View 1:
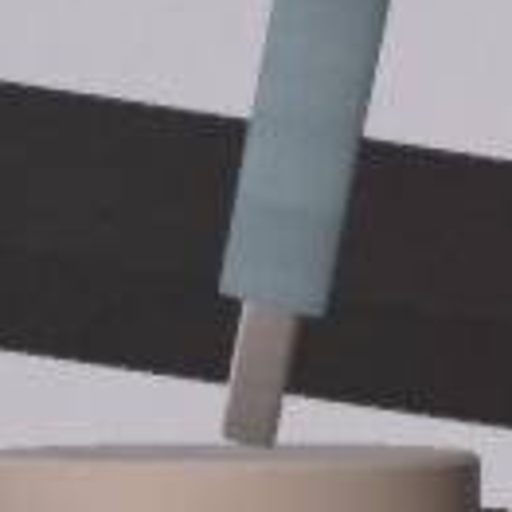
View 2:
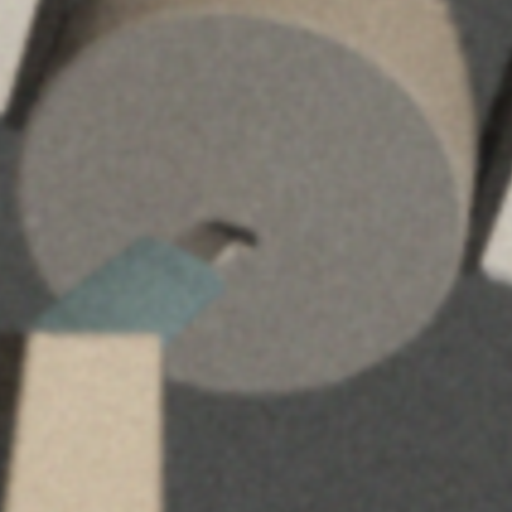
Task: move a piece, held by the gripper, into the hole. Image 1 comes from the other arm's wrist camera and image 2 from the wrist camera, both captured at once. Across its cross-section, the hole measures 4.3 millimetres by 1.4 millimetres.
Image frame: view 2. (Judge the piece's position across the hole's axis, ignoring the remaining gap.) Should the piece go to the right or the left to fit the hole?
It should go to the right.

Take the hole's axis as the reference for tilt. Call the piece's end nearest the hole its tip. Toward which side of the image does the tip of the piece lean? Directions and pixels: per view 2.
Right

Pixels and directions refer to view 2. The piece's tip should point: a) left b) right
a

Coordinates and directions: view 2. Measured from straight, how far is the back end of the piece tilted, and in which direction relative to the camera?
18°, toward the camera

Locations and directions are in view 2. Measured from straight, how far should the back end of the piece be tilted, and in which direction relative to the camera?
18°, away from the camera
